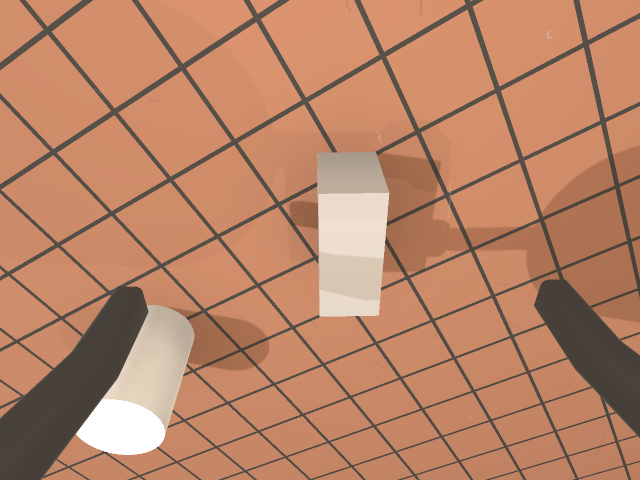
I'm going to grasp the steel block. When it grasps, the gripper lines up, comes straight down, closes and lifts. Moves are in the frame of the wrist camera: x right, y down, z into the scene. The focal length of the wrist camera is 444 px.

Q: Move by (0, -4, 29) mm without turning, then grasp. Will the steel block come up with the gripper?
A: No.

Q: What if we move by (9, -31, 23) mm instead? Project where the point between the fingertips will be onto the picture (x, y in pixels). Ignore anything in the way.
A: (365, 196)

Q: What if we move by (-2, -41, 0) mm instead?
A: (334, 149)

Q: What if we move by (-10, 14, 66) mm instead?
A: (311, 311)
